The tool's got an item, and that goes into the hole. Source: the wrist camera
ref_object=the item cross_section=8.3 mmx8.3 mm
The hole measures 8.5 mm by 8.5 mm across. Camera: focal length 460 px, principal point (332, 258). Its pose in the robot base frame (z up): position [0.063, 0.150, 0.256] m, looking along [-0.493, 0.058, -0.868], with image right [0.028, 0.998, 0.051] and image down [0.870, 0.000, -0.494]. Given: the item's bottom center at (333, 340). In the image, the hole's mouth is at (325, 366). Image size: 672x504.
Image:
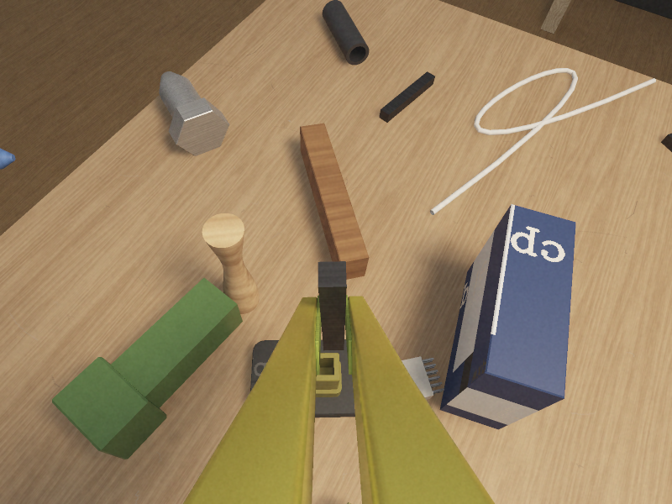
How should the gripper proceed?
Tilt the item's upper end 3 degrees to the right and 2 degrees further from the camera, pivoting on its bottom. Move the item 2.0 mm to the left and 1.1 mm further from the camera. Then slide it straight in.

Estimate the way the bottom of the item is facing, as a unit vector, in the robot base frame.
[-0.03, 0.06, -1.00]

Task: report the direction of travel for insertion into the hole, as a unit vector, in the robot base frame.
[0.00, 0.00, -1.00]

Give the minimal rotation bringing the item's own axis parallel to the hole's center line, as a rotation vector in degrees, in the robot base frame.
[-3, -2, 0]

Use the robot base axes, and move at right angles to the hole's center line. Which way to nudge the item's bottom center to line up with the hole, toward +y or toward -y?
-y

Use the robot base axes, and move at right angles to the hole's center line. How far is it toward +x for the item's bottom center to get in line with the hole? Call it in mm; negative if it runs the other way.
-1.4

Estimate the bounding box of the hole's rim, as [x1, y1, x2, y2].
[316, 357, 334, 375]

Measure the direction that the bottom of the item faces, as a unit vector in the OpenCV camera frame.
[0.01, 0.47, 0.88]

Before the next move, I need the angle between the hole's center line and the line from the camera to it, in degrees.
17 degrees

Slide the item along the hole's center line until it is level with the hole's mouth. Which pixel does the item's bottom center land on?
(329, 369)

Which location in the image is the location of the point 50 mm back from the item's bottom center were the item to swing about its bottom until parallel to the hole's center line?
(341, 286)
